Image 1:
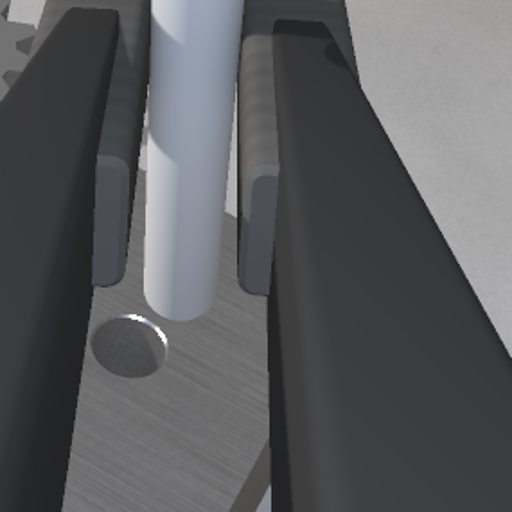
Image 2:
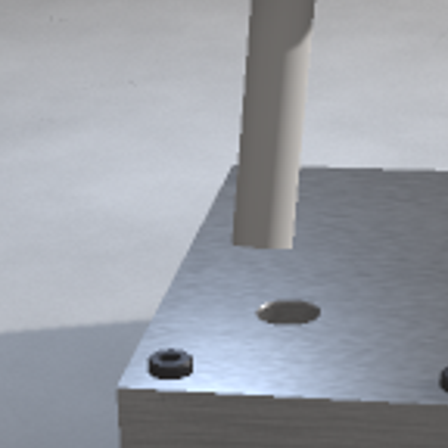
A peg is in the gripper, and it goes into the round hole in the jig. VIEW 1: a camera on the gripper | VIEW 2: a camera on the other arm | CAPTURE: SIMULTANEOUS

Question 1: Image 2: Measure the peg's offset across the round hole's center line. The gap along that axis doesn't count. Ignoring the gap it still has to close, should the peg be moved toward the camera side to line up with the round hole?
No

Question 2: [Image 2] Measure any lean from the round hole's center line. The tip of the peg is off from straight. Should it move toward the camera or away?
away

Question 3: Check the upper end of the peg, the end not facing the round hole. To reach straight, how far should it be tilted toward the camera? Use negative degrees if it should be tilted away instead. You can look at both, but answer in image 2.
15°

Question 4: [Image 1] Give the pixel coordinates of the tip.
(180, 286)

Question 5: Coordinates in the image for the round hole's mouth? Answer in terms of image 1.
(129, 345)

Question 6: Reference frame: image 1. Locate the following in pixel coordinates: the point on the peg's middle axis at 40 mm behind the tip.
(196, 27)

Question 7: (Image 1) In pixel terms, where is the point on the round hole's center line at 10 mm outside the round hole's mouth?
(147, 276)

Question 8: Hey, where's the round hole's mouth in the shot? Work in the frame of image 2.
(288, 312)

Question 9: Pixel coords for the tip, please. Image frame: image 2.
(261, 245)

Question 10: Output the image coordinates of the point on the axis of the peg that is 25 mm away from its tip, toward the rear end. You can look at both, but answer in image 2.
(280, 26)

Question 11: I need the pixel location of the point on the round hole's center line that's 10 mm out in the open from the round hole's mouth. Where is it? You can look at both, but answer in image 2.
(289, 235)

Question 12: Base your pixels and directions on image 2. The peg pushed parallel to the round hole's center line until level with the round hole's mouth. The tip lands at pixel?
(261, 316)

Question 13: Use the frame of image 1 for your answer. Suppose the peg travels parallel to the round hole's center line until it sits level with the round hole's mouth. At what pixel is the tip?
(162, 349)

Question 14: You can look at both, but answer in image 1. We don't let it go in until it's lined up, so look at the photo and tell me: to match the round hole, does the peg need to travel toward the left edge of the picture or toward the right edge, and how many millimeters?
Toward the left edge, 3.5 mm
